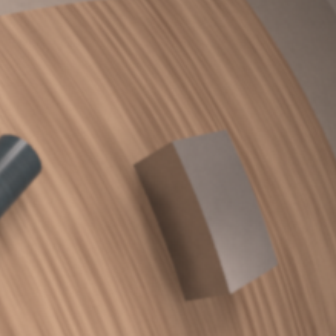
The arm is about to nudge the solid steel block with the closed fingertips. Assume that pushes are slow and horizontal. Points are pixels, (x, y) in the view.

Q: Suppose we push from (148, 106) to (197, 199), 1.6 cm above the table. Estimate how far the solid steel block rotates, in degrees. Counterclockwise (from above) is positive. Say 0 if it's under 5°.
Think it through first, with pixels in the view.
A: In the view, it goes mostly down.
The center of mass is at (210, 213). Projected to the push's height, it's at (205, 215).
The push's line passes through the center of mass.
Pushing down, through the center of mass, slides it with almost no turn.
Answer: 0
